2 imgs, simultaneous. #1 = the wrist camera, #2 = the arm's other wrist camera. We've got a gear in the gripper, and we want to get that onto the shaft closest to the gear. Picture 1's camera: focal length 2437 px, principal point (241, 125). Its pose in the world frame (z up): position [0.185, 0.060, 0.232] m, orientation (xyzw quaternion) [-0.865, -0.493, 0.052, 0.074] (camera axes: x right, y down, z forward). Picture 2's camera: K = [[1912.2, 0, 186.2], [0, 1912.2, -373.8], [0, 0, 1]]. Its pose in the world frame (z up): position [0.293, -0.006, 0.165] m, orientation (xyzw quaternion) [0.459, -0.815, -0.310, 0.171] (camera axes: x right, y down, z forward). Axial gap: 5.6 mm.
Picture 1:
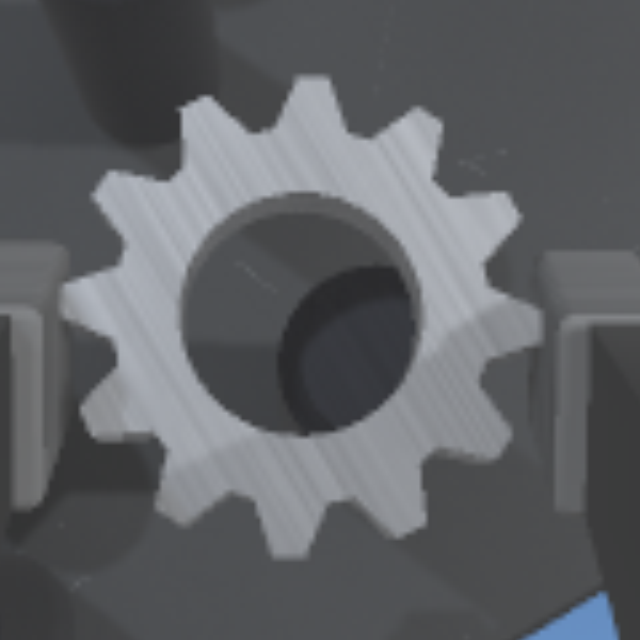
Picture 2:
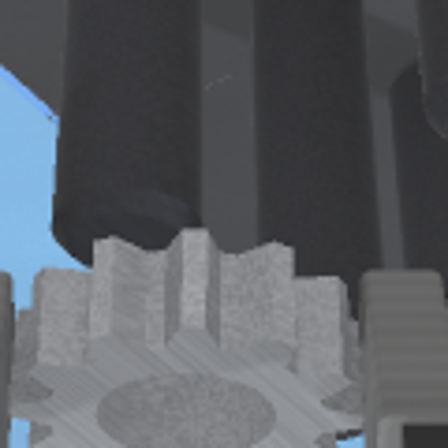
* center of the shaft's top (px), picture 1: (378, 362)
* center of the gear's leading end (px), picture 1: (299, 326)
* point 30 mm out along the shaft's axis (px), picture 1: (403, 311)
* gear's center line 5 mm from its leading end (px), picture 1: (300, 318)
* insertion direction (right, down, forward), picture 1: [0.02, 0.18, 0.98]
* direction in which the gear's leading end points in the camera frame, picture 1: [0.01, 0.18, 0.98]
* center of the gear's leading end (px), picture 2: (187, 321)
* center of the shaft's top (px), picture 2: (126, 245)
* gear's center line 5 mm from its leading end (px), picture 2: (186, 381)
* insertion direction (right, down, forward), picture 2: [0.01, -0.66, 0.75]
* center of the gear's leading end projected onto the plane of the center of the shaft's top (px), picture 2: (187, 256)
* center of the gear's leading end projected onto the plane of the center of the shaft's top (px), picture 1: (298, 335)
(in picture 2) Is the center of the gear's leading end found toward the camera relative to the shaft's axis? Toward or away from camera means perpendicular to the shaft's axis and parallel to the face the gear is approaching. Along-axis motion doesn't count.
no
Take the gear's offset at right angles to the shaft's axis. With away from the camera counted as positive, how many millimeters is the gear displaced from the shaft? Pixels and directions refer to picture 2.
1.5 mm
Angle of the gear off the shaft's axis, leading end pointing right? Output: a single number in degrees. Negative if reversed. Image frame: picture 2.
0.4
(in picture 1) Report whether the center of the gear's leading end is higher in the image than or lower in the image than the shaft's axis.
higher
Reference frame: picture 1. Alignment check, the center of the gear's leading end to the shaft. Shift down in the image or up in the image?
down
